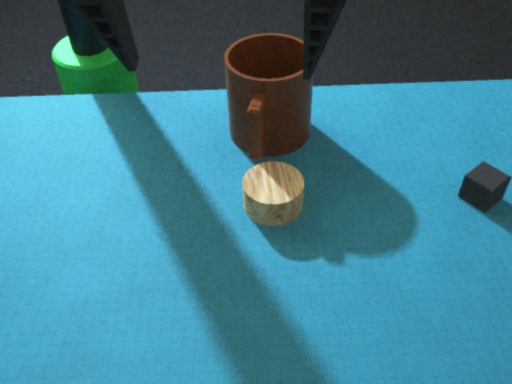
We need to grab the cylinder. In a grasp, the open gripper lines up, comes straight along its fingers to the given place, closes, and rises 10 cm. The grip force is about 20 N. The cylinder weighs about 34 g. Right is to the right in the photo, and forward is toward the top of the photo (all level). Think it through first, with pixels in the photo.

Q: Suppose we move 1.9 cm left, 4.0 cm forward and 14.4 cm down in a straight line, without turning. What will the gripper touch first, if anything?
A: Path of the gripper's tip: (219, 68) to (211, 188)
Height above the table: 16.2 cm to 1.8 cm
After 14.0 cm, a finger hits the cylinder at (277, 192).
Answer: The cylinder
